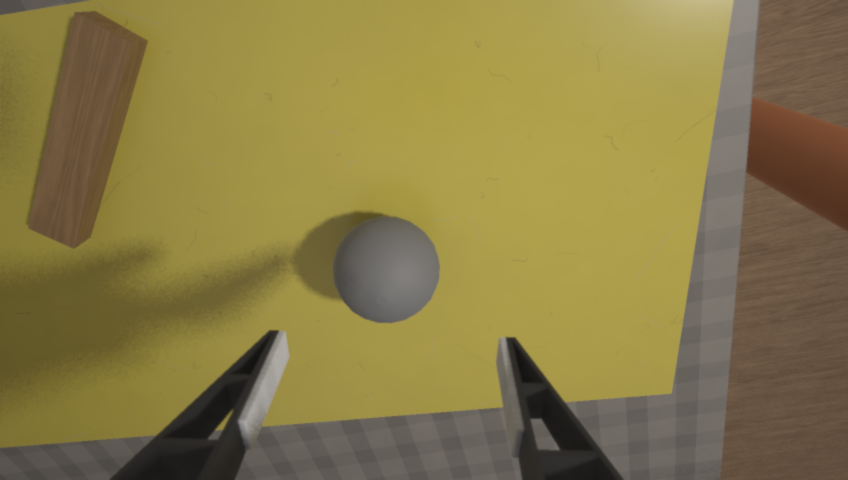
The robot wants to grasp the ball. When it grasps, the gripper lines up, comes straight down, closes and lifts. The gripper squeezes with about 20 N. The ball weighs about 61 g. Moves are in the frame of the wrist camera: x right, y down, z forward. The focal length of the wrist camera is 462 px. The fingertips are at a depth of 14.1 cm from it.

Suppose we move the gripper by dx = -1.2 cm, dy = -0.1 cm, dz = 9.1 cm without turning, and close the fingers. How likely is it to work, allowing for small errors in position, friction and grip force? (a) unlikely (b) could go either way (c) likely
a

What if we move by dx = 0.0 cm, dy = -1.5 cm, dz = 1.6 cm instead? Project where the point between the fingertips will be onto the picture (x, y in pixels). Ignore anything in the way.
(395, 291)

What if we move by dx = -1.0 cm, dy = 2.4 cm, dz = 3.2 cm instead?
(370, 391)

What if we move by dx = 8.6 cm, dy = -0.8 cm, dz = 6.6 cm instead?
(593, 293)

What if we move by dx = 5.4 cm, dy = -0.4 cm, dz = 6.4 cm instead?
(523, 304)

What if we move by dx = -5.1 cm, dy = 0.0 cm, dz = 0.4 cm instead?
(231, 343)

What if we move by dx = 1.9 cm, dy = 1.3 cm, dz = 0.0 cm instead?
(455, 388)

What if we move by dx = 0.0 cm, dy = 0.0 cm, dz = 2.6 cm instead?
(397, 330)
